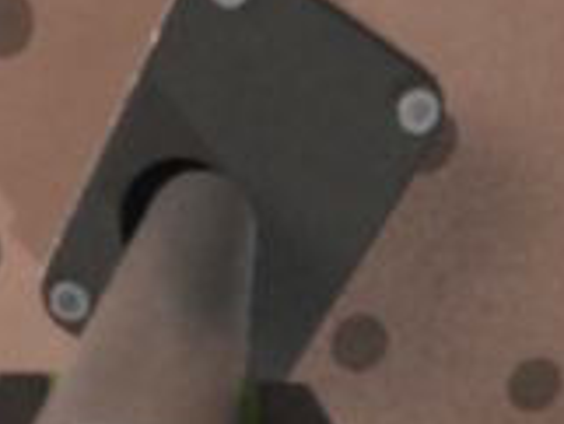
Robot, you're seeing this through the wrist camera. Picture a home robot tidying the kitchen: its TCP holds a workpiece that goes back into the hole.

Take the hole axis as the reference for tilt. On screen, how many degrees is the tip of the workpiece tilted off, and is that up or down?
4°, up
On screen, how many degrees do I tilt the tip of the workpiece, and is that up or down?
4°, down
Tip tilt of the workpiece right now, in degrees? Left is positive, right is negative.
-6°
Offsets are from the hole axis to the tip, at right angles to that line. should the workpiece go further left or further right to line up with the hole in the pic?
further left
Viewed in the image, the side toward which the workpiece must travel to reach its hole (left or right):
Left
